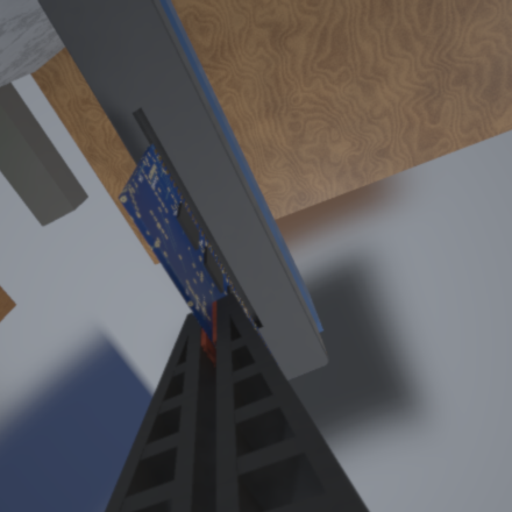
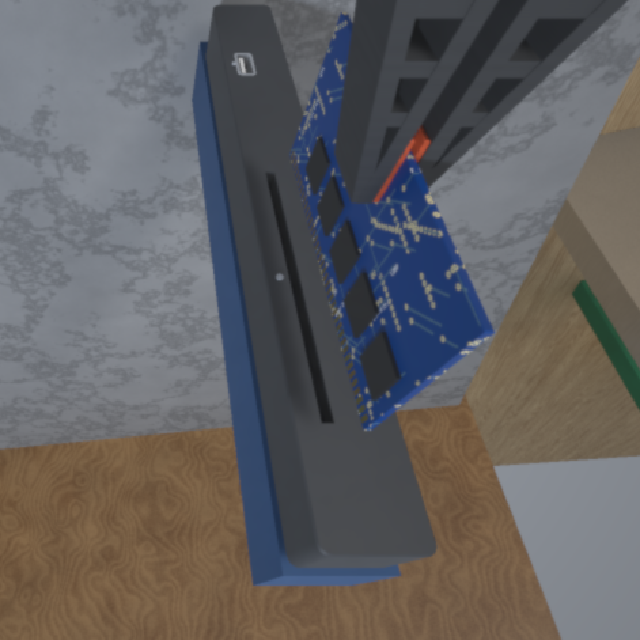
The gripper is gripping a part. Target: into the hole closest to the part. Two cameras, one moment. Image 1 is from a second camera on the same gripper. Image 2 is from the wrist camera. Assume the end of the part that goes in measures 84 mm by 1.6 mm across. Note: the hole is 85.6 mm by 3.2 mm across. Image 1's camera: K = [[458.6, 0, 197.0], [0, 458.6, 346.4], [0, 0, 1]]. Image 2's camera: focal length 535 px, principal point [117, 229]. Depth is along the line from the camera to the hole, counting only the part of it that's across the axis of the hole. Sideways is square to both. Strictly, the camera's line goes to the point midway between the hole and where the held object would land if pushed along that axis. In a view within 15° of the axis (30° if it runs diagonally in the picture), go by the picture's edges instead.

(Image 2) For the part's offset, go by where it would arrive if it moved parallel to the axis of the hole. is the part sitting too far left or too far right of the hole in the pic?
too far right
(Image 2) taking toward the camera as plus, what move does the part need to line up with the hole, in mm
-5.3 mm
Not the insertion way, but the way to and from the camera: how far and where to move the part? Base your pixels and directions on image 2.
5.3 mm farther from the camera
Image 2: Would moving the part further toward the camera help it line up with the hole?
No
